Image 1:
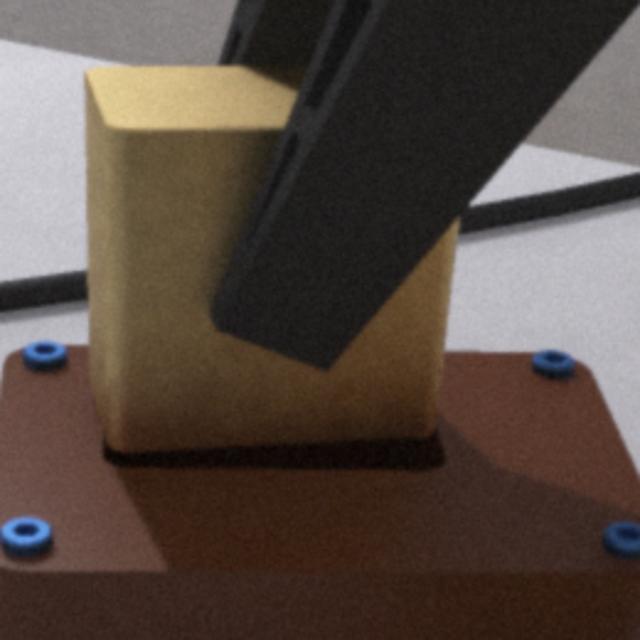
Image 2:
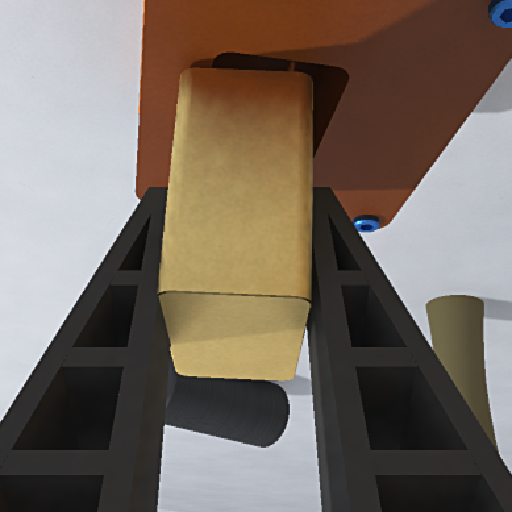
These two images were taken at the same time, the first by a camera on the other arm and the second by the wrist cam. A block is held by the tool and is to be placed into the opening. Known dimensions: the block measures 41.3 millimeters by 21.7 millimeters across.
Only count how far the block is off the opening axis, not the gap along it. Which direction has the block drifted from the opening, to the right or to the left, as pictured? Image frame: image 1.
It has drifted to the left.
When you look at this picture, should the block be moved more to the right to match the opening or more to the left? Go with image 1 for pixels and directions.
right
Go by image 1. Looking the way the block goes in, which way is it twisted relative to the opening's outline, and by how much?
Counterclockwise, 9°
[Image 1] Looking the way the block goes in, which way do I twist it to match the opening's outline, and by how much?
Clockwise, 9°
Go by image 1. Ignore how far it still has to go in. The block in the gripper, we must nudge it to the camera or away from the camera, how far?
To the camera, 2.7 mm.
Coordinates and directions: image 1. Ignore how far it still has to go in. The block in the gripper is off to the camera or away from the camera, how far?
Away from the camera, 2.7 mm.
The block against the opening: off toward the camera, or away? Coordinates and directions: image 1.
away
